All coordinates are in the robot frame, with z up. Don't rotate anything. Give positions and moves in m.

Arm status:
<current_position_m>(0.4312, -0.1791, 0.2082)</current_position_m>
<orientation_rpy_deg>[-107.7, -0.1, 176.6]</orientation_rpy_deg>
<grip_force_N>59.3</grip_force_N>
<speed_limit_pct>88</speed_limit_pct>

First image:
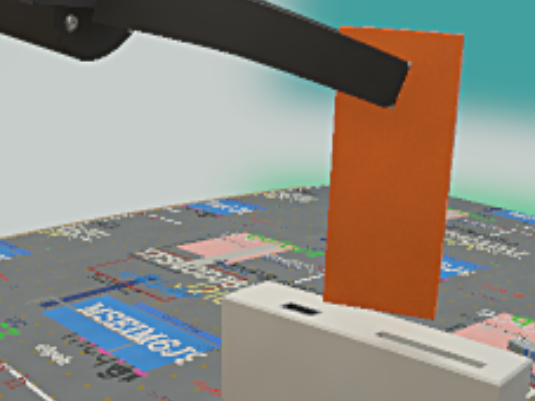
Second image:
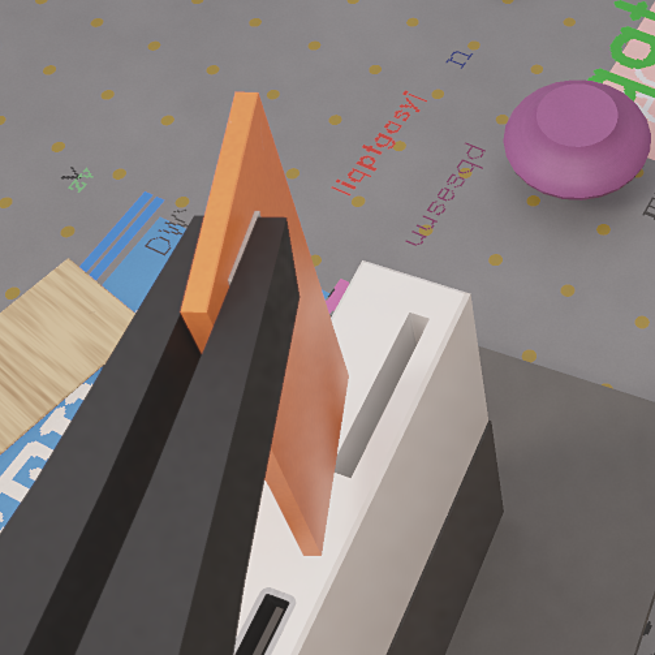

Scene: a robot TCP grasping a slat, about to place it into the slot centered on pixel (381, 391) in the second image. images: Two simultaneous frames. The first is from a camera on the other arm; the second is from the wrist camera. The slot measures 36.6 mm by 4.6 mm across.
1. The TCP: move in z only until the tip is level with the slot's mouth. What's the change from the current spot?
(0.0000, 0.0000, -0.0072)
